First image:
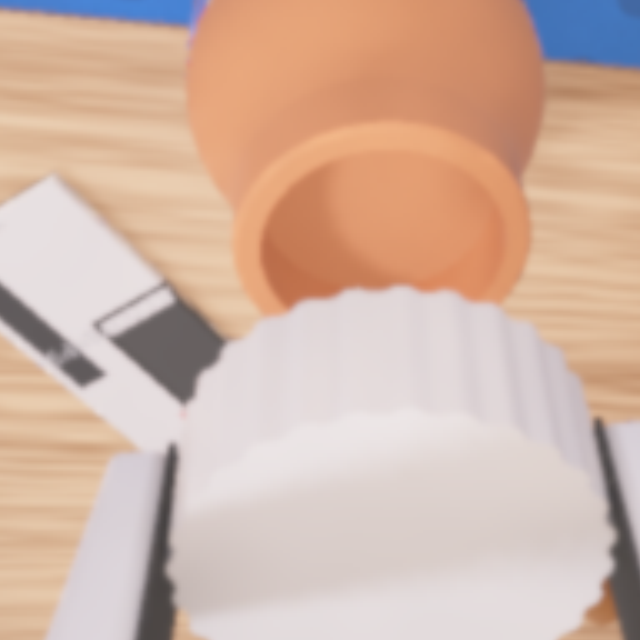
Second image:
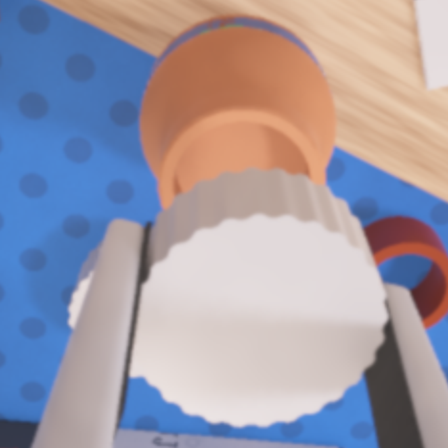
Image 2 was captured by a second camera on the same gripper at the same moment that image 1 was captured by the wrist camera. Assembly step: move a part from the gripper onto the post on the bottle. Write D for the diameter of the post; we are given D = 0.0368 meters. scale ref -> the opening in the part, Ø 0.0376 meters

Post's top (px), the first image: (384, 250)
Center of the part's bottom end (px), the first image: (388, 441)
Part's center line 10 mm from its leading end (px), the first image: (391, 517)
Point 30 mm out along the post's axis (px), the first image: (403, 431)
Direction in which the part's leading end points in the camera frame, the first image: [-0.09, -0.59, 0.80]
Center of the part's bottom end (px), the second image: (254, 270)
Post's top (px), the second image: (242, 185)
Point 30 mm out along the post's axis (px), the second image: (246, 258)
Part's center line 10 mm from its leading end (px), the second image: (258, 304)
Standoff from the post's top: 0.0320 m
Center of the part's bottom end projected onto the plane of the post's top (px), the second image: (249, 190)
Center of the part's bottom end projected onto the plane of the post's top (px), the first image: (370, 246)
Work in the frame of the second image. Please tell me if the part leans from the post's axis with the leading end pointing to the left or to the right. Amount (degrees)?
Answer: 1° left
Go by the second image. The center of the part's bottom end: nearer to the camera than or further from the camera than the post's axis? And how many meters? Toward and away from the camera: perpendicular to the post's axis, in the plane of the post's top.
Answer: 0.0014 m further
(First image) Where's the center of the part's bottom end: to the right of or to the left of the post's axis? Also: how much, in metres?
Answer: 0.0017 m left
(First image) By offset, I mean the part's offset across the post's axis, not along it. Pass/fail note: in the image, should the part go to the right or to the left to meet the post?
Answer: To the right
